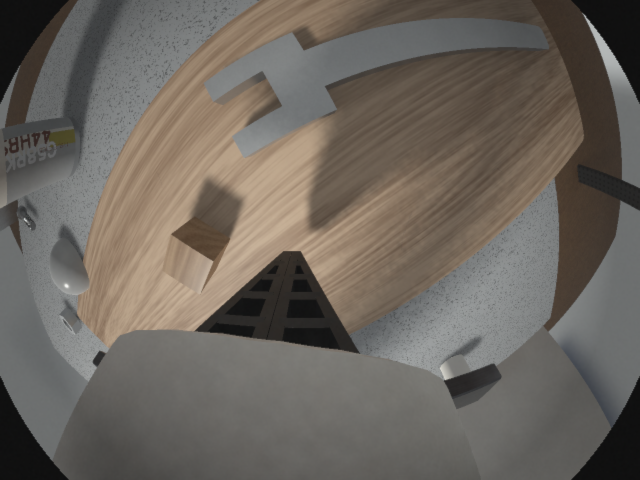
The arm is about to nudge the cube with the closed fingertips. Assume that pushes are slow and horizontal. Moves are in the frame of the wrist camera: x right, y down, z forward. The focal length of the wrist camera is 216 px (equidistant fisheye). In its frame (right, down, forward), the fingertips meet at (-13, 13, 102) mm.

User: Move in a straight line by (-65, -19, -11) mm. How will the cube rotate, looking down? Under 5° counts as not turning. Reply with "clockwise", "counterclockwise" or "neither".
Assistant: counterclockwise

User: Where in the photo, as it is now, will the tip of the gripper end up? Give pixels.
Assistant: (167, 228)

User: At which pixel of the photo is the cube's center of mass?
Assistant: (196, 254)
